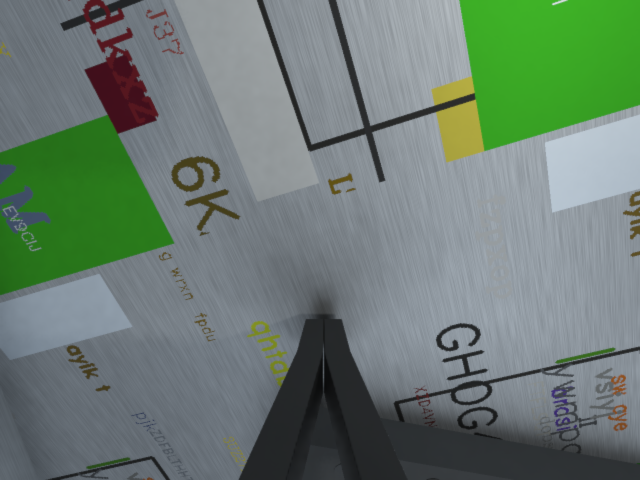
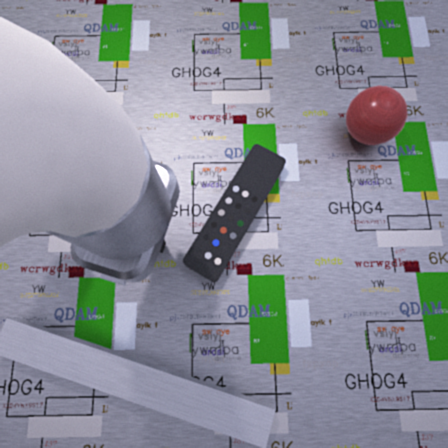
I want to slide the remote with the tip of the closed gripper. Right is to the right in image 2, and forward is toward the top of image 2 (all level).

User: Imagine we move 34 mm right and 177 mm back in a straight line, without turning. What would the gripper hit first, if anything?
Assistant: The steel bar
